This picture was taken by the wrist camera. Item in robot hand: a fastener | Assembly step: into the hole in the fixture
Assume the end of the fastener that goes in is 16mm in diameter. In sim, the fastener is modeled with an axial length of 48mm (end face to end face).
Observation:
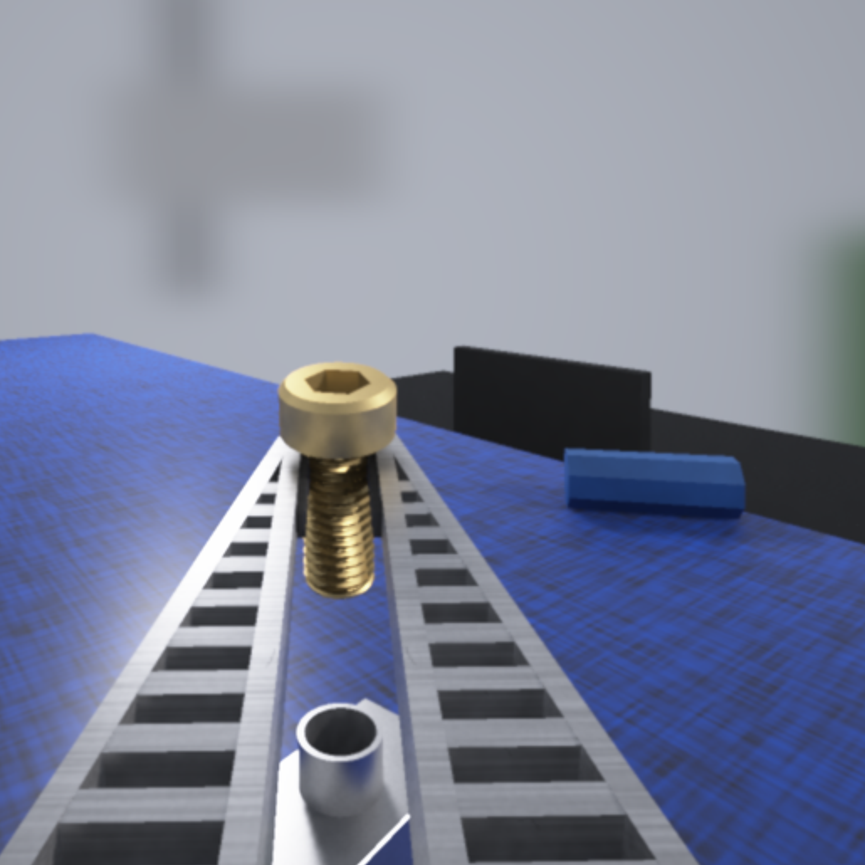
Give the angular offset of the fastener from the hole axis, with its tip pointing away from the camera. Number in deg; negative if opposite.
12

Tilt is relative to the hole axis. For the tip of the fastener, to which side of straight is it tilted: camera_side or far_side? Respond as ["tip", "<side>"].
["tip", "far_side"]

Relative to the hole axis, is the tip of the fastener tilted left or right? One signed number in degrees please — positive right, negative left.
0

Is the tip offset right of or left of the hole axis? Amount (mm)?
Right, 0.2 mm

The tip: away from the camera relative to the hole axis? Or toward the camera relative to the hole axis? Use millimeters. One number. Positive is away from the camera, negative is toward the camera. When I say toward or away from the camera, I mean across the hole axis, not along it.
0.1

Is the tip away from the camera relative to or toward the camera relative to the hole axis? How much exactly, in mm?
Away, 0.1 mm

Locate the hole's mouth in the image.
[340, 730]

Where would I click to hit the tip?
[339, 577]

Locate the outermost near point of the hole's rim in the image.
[340, 756]

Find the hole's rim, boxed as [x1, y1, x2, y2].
[303, 707, 376, 756]

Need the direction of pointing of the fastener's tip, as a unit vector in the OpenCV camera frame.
[0.01, 0.97, 0.25]

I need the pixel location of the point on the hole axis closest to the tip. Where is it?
[338, 577]

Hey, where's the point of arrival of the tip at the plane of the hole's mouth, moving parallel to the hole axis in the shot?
[341, 730]

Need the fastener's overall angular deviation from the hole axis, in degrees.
12 degrees
